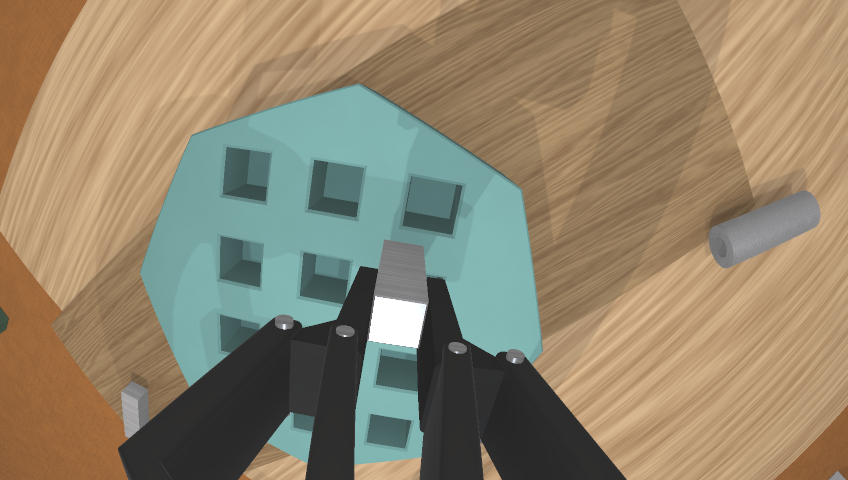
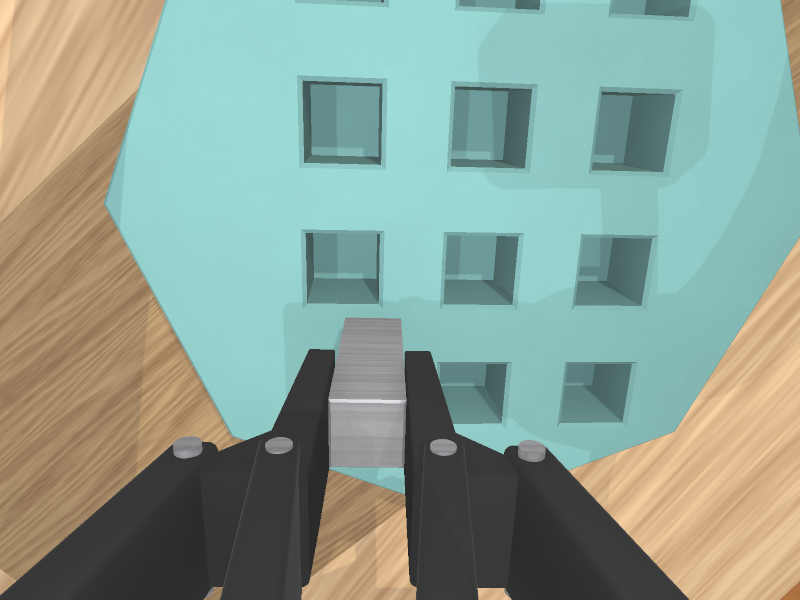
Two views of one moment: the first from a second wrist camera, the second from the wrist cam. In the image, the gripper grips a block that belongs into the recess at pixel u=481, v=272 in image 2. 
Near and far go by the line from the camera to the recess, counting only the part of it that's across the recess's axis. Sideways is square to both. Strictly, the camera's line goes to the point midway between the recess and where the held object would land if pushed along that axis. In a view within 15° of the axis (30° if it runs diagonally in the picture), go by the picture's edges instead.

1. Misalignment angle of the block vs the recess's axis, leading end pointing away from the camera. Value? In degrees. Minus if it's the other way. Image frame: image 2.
1
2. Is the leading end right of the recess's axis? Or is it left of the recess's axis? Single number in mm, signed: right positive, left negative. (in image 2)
-40.4
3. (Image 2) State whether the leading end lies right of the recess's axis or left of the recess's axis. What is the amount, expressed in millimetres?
left, 40.4 mm
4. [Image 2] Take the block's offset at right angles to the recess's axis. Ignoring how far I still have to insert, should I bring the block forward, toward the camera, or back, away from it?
I should bring it forward.
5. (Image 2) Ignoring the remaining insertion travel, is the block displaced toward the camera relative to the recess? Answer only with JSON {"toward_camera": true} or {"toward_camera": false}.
{"toward_camera": false}
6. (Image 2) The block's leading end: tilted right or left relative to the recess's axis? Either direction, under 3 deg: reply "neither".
neither
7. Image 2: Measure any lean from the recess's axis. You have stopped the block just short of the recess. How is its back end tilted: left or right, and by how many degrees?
Left, 2°
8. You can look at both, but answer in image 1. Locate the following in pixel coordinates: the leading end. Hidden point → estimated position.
(400, 260)
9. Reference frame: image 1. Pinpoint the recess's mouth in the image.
(323, 279)
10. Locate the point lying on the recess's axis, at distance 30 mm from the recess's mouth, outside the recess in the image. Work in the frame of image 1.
(307, 306)
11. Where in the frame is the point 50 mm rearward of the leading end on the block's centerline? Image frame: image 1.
(397, 312)
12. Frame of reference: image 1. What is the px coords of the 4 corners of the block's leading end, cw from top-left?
(385, 240), (421, 246), (415, 280), (379, 274)
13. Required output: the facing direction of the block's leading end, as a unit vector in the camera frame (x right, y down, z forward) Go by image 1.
[-0.03, -0.31, 0.95]
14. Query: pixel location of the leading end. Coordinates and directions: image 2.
(372, 343)
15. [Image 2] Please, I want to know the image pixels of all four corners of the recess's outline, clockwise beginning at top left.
(447, 236), (519, 237), (513, 306), (443, 305)
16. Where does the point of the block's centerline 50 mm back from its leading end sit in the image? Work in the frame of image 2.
(367, 419)
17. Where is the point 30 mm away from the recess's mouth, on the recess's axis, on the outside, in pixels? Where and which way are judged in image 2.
(501, 299)
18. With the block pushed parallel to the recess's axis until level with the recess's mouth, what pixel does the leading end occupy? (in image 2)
(372, 331)
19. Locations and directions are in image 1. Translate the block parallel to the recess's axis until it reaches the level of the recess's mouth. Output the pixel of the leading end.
(402, 252)
